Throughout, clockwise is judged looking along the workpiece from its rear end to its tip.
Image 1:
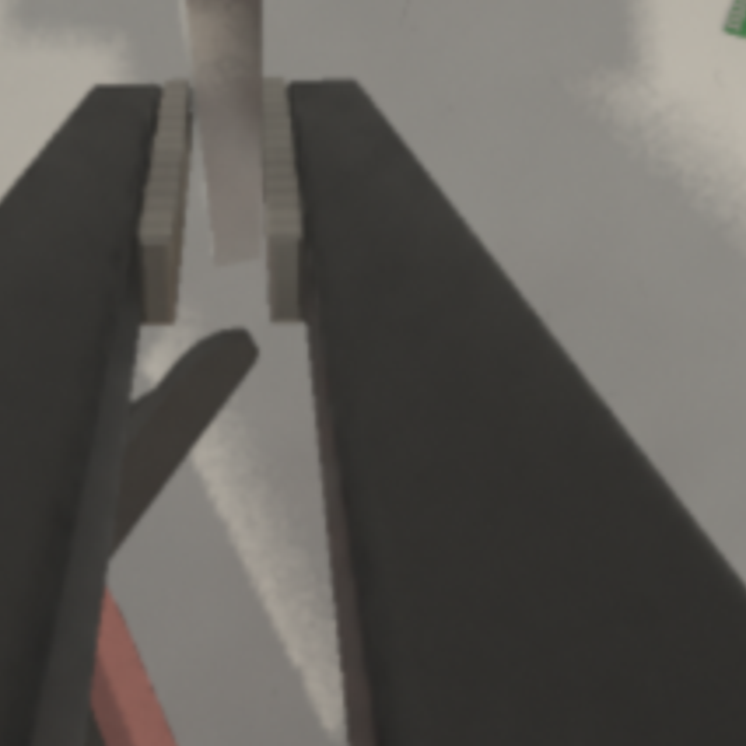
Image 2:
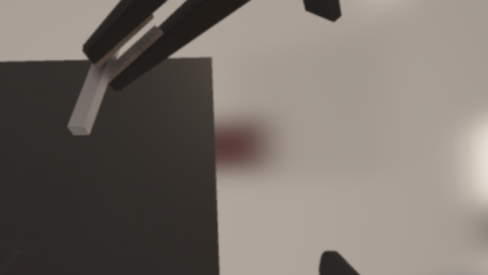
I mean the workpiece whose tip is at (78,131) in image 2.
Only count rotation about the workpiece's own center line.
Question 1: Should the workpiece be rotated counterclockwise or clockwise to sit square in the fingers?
Clockwise
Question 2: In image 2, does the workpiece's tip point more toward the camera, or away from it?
Toward
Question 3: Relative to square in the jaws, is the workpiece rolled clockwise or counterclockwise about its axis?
Counterclockwise
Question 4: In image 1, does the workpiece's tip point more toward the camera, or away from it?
Away
